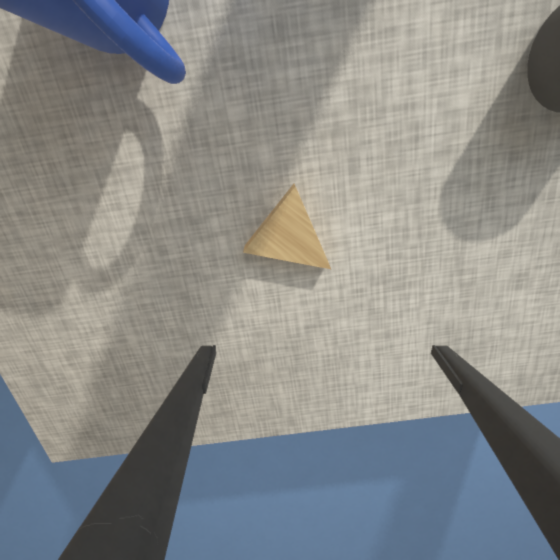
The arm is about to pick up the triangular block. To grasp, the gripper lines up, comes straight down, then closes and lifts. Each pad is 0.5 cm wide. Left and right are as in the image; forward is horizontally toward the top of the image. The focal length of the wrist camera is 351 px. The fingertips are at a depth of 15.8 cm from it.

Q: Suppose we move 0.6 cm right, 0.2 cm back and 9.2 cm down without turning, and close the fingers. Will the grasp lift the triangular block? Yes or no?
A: No

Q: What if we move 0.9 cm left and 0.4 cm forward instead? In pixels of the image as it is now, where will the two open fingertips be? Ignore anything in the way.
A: (196, 341) and (413, 341)

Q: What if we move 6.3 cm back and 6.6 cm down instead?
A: (237, 369) and (376, 369)

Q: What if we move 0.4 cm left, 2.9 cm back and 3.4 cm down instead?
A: (221, 357) and (391, 356)

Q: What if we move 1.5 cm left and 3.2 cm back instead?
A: (189, 404) and (388, 403)
